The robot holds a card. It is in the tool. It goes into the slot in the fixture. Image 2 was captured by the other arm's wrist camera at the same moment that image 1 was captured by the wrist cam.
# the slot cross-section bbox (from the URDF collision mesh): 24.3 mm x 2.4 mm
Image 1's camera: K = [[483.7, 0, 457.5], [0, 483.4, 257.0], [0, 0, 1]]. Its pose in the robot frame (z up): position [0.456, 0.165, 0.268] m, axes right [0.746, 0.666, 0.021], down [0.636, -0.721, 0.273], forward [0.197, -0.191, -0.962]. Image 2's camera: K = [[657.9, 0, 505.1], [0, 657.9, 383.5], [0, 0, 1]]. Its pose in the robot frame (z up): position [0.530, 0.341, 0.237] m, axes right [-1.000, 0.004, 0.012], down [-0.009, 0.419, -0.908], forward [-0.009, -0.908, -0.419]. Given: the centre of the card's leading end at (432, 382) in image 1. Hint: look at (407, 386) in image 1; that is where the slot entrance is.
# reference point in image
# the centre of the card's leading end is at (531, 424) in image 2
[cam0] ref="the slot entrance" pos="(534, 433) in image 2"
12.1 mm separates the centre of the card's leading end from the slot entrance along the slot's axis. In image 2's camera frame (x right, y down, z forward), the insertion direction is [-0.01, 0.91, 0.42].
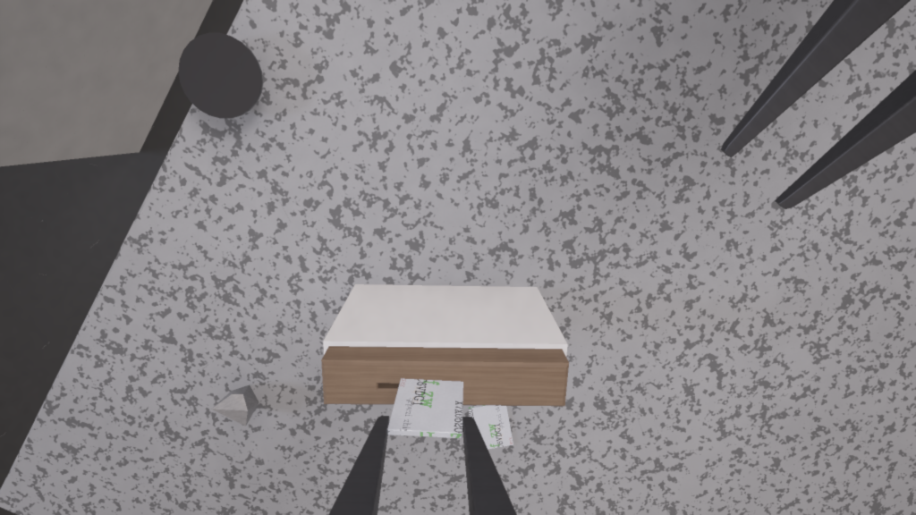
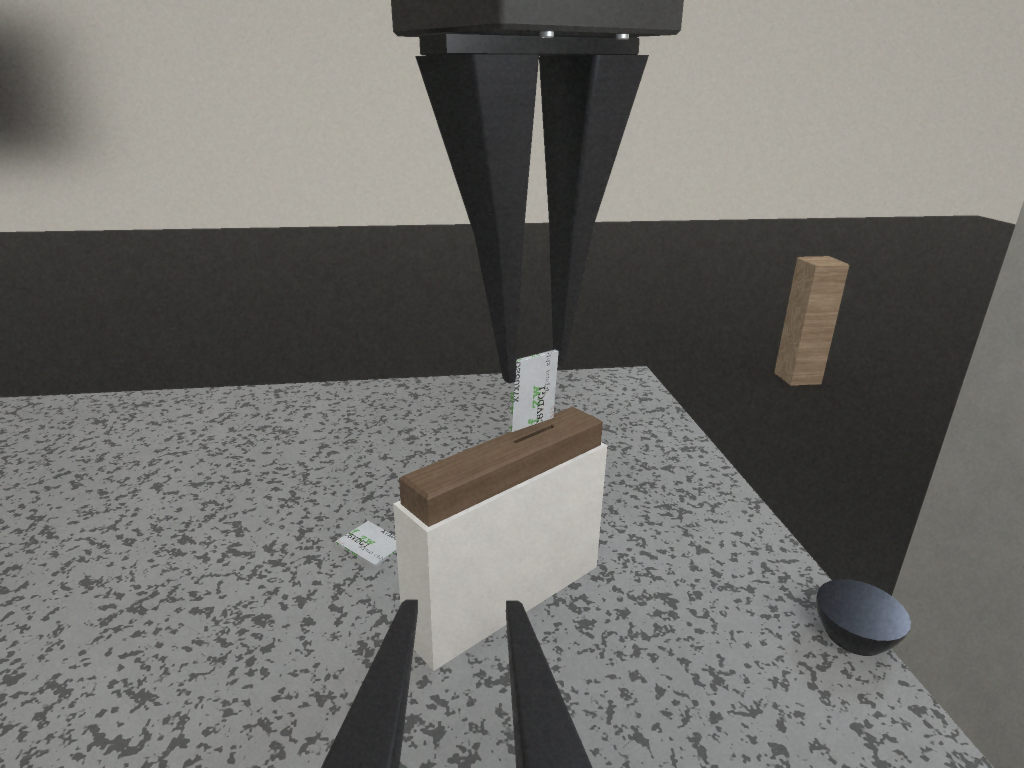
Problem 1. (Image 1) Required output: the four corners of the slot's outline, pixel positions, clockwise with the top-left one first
(377, 383), (436, 384), (436, 389), (377, 389)

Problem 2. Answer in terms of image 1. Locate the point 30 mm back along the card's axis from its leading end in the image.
(425, 430)

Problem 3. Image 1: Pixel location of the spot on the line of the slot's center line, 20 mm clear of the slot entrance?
(402, 415)

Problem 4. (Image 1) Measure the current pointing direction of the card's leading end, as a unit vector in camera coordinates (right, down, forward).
[0.02, -0.27, 0.96]

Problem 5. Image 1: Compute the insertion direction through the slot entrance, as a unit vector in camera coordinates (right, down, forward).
[-0.02, -0.27, 0.96]

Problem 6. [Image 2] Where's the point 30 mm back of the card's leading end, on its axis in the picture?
(535, 359)

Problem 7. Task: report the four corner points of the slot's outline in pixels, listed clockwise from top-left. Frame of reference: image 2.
(512, 440), (551, 424), (554, 426), (516, 442)

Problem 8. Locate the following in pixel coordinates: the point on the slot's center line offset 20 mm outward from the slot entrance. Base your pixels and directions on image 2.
(535, 394)

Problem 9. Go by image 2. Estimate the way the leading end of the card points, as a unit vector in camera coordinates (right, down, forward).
[-0.04, 0.92, 0.39]

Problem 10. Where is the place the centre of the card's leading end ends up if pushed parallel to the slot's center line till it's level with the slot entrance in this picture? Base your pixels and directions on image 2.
(530, 448)

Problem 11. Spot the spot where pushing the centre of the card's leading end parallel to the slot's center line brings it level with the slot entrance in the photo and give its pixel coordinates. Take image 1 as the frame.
(433, 366)

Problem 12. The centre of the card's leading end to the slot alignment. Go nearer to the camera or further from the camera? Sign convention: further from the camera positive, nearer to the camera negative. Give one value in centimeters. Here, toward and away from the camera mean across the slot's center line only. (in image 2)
1.41

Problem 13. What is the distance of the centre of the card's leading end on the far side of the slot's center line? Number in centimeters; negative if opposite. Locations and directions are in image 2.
-1.41

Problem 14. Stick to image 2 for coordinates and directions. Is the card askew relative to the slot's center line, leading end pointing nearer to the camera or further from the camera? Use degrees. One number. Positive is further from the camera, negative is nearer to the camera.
-1.7

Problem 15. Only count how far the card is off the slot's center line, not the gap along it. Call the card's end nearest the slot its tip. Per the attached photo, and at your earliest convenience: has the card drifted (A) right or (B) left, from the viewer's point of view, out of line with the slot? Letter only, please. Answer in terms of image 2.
B

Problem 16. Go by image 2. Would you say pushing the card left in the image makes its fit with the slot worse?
Yes
